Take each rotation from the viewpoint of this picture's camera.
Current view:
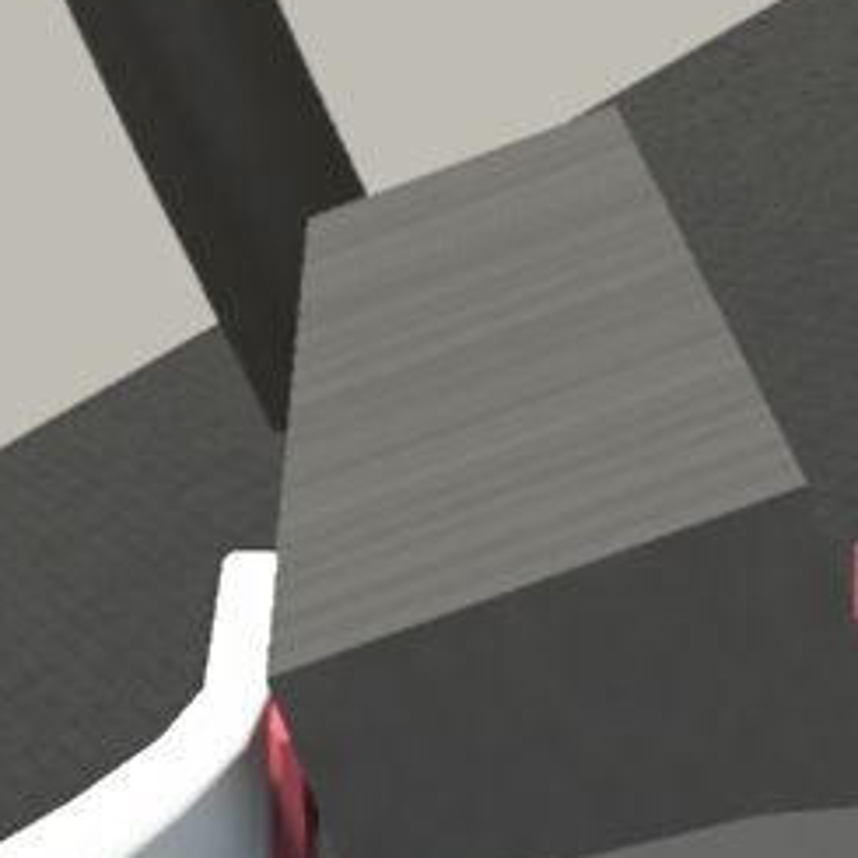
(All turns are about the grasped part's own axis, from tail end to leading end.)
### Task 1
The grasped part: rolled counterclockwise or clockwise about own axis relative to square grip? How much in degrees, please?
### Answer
Counterclockwise, 21°
